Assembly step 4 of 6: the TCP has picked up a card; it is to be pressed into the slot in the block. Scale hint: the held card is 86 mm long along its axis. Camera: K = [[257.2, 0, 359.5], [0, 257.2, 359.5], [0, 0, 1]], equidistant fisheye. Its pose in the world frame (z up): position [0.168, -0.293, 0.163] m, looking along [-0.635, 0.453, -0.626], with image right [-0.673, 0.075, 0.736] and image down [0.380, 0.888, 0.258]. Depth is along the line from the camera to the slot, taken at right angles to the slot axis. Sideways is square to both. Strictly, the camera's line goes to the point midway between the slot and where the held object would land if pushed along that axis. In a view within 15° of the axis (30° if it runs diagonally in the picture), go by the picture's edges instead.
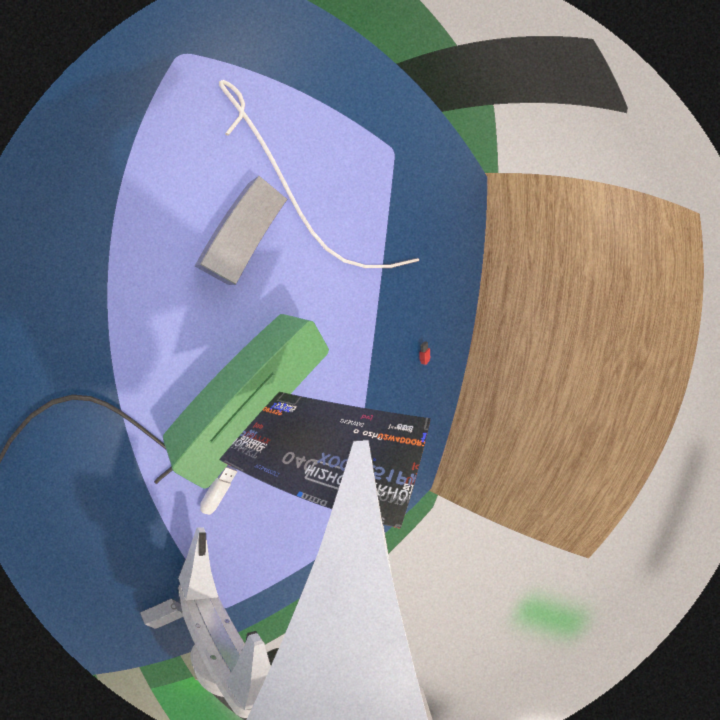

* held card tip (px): (251, 422)
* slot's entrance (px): (241, 407)
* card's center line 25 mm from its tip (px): (288, 435)
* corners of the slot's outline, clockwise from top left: (271, 374), (272, 376), (213, 441), (211, 440)
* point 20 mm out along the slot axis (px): (257, 423)
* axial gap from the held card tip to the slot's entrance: 16.1 mm
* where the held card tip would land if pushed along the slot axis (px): (239, 410)
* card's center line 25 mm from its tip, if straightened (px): (275, 446)
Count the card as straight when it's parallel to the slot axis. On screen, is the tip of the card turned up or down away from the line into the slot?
down
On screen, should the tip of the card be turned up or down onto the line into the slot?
up
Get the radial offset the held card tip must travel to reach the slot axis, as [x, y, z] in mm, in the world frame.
[-2.0, -0.7, 0.0]
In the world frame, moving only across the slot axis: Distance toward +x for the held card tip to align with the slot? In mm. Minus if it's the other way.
-2.0
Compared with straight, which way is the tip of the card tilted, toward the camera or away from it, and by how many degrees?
Toward the camera, 7°
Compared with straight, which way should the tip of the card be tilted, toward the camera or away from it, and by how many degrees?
Away from the camera, 7°
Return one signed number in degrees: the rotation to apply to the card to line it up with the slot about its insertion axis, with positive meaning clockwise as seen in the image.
-17
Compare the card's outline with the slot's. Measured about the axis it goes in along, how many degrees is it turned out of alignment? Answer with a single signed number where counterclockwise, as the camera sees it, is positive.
-17 degrees
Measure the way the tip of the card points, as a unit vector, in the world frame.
[0.36, 0.01, -0.93]
